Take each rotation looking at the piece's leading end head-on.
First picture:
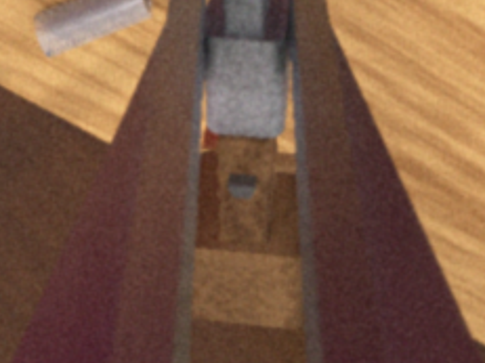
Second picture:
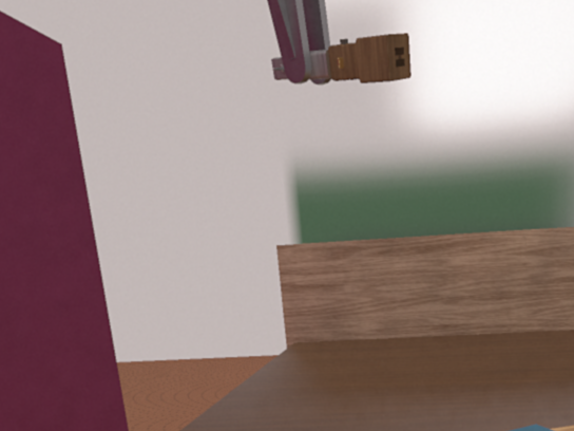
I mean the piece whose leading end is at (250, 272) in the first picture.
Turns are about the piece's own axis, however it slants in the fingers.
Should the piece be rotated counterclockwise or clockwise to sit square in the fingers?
clockwise
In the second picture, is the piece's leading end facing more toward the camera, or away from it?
toward
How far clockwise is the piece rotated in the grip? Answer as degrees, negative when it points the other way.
-6
